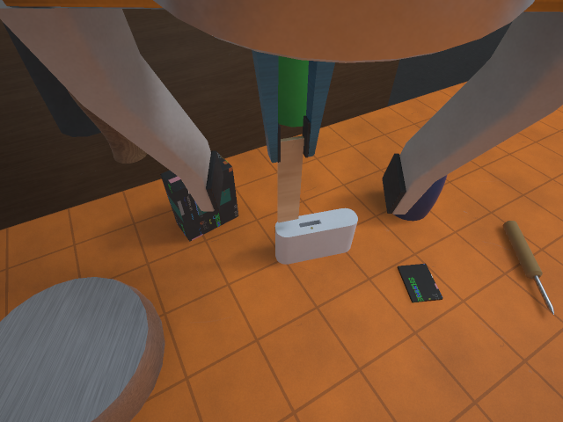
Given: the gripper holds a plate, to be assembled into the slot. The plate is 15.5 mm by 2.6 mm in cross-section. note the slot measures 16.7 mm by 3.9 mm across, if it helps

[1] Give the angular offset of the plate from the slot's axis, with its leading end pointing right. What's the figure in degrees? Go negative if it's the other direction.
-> 0
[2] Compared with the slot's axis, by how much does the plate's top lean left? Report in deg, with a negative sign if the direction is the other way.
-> 0
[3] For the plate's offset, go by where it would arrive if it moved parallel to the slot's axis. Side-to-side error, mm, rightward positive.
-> -16.7 mm
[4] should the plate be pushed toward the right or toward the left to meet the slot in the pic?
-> toward the right
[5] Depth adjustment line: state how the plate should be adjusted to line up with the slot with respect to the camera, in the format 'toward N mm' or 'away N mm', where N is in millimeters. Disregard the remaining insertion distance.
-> away 6.9 mm
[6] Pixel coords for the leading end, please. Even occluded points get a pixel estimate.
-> (287, 219)
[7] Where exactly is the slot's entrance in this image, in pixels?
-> (309, 223)
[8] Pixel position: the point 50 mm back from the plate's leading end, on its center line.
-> (289, 166)
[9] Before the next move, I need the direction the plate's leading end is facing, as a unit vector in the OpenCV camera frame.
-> [-0.01, 0.69, 0.73]
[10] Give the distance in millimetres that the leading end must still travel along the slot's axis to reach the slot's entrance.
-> 9.8 mm
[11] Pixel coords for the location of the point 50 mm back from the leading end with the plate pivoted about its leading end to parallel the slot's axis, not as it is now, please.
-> (289, 166)
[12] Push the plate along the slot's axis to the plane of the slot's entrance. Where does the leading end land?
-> (287, 228)
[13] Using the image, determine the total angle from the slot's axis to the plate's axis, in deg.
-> 0°
